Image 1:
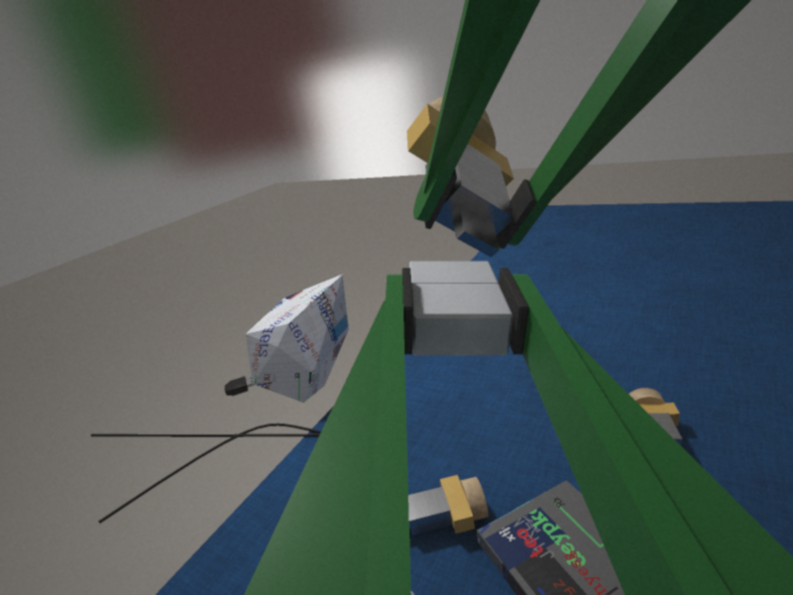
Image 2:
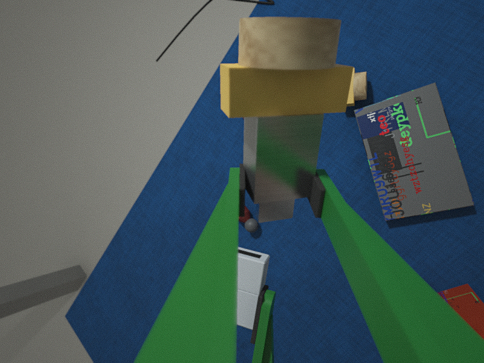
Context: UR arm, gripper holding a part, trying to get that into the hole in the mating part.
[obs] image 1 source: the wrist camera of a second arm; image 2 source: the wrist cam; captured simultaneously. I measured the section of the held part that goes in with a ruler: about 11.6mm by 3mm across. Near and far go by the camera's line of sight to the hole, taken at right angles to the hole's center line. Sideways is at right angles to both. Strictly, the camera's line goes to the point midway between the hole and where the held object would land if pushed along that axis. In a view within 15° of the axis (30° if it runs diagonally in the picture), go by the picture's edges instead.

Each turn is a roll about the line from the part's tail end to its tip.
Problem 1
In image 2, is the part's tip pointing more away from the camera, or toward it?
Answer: Away
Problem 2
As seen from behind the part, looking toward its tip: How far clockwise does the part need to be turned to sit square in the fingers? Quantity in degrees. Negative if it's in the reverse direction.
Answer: 15
